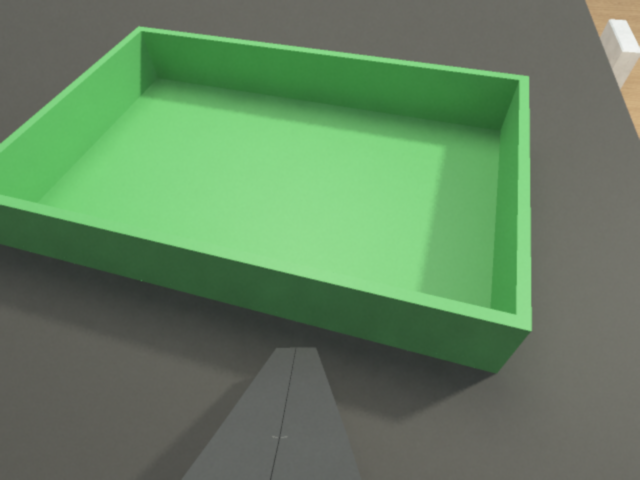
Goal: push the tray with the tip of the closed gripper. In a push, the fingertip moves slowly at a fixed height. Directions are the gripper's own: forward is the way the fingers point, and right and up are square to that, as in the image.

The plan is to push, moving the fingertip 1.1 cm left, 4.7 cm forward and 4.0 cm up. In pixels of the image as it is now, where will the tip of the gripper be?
(273, 217)

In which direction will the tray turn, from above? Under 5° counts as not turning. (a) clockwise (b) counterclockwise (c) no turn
c

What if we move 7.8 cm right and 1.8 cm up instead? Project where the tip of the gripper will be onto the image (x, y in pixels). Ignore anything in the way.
(548, 302)
